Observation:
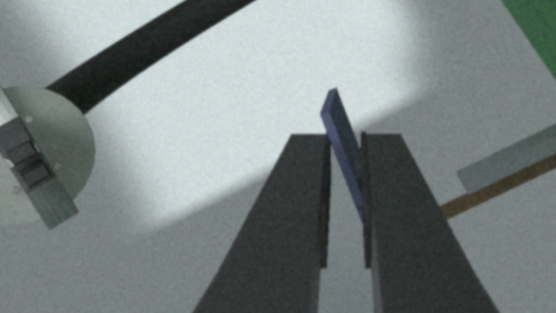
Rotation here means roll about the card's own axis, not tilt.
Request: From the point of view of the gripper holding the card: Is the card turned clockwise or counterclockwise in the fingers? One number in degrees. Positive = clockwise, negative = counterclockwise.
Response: -21
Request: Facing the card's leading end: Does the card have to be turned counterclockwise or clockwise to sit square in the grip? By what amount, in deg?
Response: Counterclockwise, 21 degrees
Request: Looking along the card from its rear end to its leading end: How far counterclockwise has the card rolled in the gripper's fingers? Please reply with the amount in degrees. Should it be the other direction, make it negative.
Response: 21
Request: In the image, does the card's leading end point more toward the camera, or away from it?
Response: Away
